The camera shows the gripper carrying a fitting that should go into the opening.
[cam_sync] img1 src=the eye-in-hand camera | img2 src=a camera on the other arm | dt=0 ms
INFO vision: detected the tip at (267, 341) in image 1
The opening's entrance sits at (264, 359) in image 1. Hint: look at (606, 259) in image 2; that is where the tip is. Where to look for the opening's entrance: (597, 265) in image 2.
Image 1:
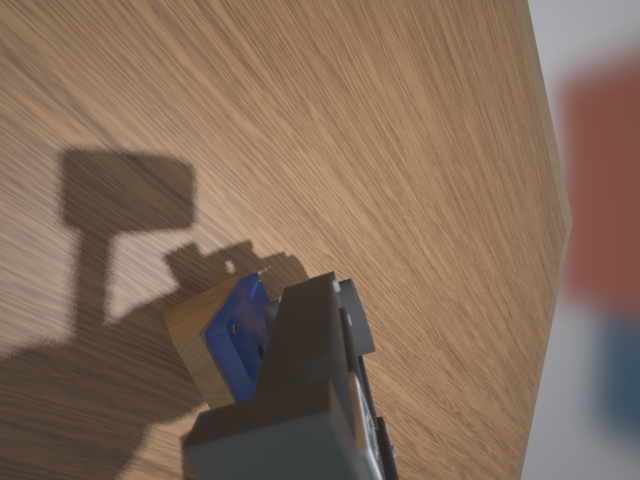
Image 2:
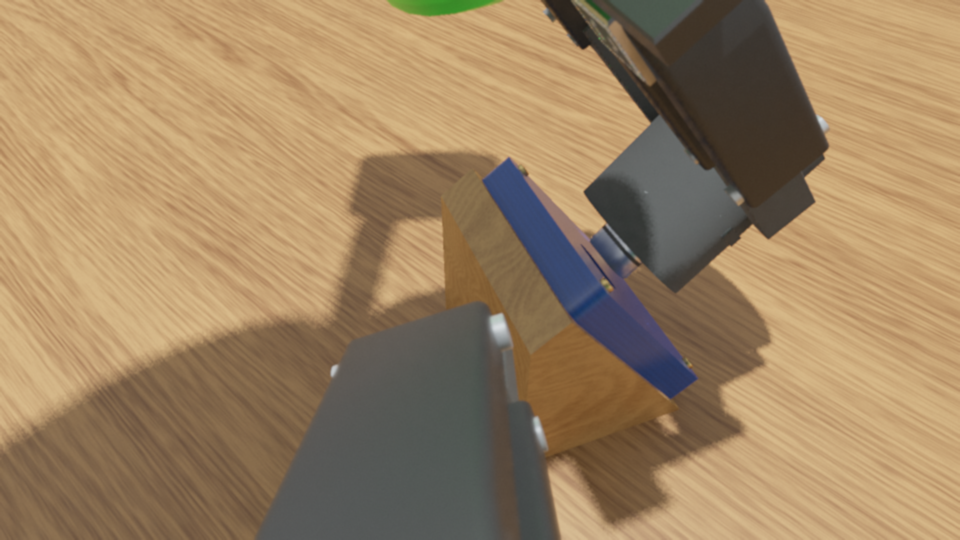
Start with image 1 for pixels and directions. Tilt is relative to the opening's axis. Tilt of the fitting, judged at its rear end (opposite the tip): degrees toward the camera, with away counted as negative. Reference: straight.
6°

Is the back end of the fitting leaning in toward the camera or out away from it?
toward

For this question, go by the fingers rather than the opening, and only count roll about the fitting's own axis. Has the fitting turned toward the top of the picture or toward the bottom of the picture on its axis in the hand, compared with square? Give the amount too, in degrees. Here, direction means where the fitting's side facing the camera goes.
0 degrees

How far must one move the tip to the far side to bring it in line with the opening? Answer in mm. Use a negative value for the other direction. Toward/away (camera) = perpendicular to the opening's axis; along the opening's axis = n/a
-3.4

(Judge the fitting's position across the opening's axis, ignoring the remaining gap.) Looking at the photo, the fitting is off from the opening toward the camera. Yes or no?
No

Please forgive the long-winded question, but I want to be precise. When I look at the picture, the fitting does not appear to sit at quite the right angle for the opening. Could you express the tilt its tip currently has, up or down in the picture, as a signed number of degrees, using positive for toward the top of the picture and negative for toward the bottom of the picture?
+2°

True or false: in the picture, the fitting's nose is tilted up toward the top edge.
True

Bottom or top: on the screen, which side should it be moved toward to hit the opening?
bottom

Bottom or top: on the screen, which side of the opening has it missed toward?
top
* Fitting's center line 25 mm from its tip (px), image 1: (304, 331)
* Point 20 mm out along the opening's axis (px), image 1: (296, 349)
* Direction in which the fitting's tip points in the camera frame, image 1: [-0.94, 0.31, 0.16]
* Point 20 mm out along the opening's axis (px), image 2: (652, 222)
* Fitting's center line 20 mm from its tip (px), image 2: (655, 213)
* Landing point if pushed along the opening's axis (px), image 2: (599, 264)
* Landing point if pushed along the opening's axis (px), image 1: (263, 342)
